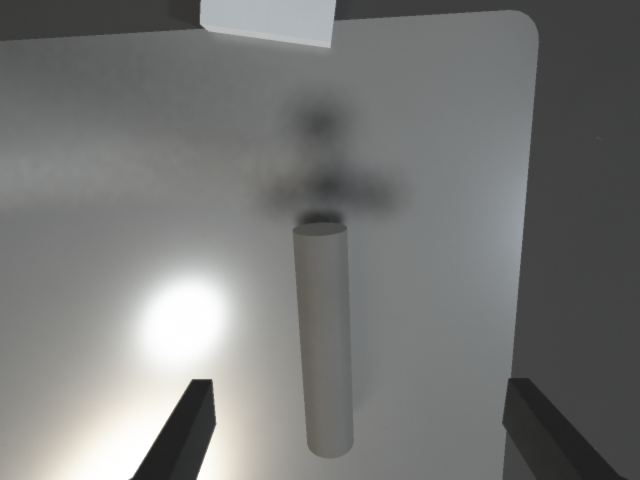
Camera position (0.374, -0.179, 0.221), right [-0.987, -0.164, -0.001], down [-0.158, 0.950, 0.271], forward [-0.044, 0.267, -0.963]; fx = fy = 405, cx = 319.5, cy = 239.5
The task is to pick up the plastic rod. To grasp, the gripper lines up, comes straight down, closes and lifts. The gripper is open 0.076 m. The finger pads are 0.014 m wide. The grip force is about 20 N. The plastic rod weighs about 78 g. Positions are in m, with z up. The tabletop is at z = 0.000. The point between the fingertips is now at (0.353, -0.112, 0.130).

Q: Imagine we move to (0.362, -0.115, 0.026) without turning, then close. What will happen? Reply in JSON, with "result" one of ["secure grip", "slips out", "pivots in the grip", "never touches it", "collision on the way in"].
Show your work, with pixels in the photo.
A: Open fingertips: (249, 260) and (399, 259)
Their height above the table: 0.026 m
Way in: clear.
The fingers overlap it by 0.002 m from their tips.
They meet a corner or a slope.
That's too steep for friction to hold.
Answer: {"result": "slips out"}

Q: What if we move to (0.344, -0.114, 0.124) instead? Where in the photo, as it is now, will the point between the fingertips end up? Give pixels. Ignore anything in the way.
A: (389, 385)

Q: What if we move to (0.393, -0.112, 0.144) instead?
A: (187, 417)

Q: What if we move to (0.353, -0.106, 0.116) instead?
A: (351, 387)

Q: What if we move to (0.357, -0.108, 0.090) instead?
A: (334, 335)

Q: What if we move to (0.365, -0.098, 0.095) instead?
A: (308, 364)

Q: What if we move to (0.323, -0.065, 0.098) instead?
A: (404, 461)

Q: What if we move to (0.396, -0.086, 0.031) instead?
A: (249, 304)

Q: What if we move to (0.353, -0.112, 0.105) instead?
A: (352, 351)
